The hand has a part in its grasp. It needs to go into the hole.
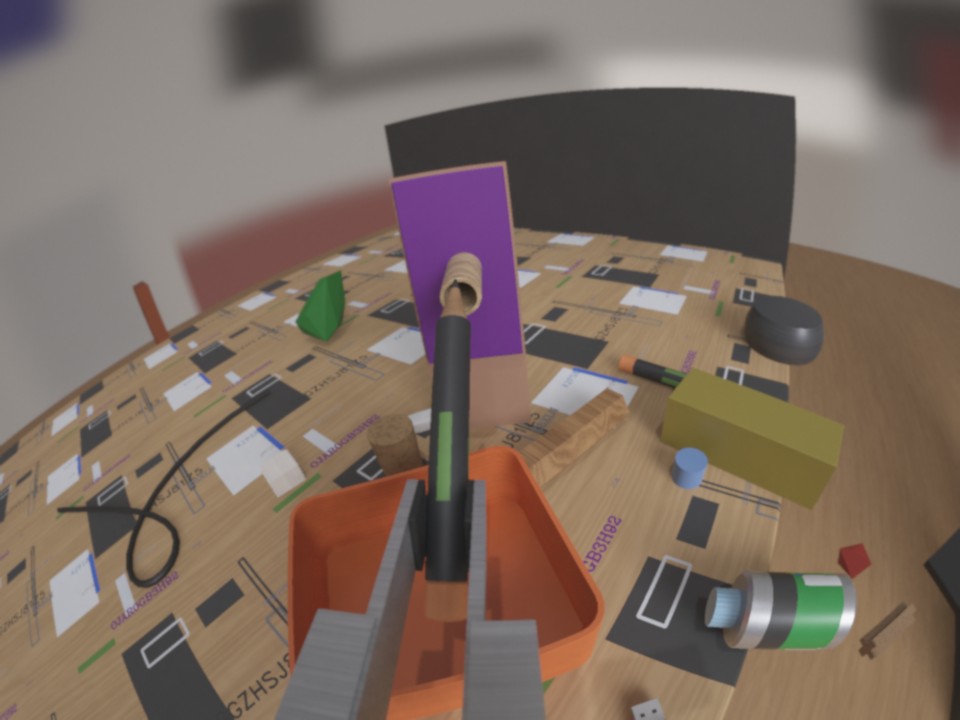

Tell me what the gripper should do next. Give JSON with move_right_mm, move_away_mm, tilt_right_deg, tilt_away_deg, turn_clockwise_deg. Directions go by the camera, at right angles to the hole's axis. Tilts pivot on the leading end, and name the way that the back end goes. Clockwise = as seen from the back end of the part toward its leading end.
{"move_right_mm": 3.5, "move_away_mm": 13.2, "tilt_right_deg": -5, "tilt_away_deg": -31, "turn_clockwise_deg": 0}

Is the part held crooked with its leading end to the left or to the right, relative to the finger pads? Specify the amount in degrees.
0°

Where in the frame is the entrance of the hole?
[460, 297]

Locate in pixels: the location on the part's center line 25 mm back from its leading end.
[453, 327]

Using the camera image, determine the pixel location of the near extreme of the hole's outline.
[462, 281]

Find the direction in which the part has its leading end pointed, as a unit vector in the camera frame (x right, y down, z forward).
[0.00, -0.89, 0.46]

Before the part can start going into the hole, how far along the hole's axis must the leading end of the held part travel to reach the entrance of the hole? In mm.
12.3 mm

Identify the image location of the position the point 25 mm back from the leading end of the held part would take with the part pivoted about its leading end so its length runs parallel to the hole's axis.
[451, 302]

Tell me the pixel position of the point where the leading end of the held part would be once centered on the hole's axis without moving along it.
[459, 307]

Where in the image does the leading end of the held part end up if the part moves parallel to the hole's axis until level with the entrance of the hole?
[457, 270]
